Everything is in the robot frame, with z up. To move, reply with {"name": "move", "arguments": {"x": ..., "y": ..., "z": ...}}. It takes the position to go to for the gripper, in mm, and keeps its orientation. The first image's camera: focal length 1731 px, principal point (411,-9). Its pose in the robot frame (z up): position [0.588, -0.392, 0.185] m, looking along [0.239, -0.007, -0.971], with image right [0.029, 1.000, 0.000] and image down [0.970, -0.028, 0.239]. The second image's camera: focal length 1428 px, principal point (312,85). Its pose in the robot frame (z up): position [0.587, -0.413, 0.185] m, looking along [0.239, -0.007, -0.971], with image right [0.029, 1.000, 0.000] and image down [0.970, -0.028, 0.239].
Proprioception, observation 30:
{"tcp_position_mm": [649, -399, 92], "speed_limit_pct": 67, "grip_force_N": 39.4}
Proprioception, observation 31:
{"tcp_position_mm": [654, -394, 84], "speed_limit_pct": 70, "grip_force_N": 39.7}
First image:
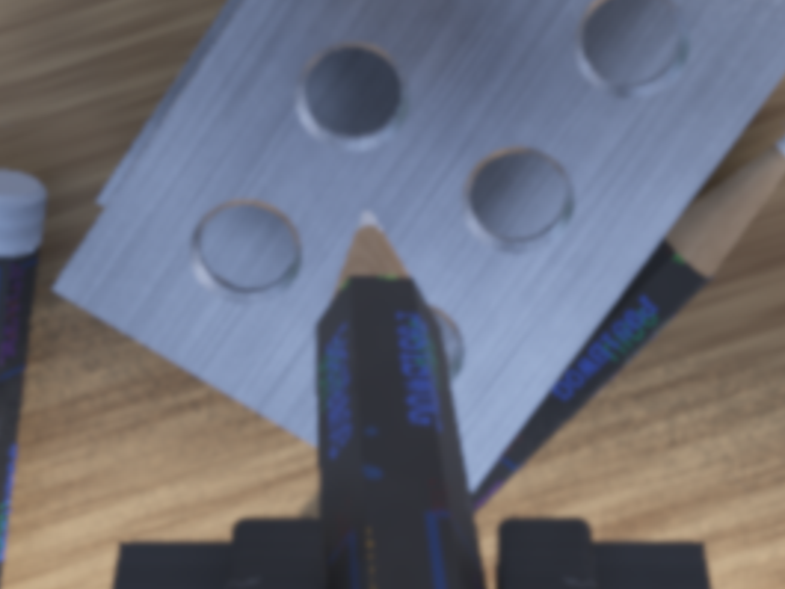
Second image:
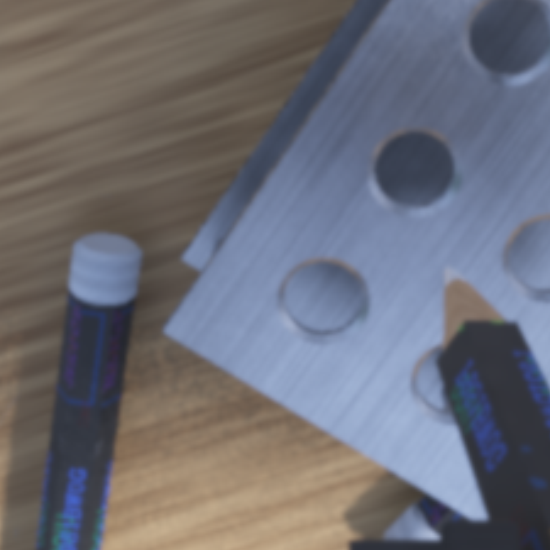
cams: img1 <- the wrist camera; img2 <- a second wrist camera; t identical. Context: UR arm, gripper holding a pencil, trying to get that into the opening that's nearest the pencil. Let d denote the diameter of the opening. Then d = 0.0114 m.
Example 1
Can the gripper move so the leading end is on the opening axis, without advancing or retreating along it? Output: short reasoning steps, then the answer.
Now at [654, -394, 84]
Move by [-4, -2, 0]
x: 654 - 4 = 650
y: -394 - 2 = -396
z: 84 + 0 = 84
Final answer: {"name": "move", "arguments": {"x": 650, "y": -396, "z": 84}}
